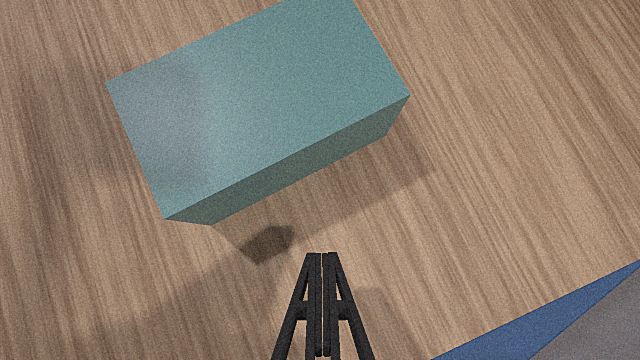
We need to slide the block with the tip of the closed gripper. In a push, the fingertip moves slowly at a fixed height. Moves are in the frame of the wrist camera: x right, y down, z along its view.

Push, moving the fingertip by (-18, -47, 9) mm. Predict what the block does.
It slides along with almost no turn.
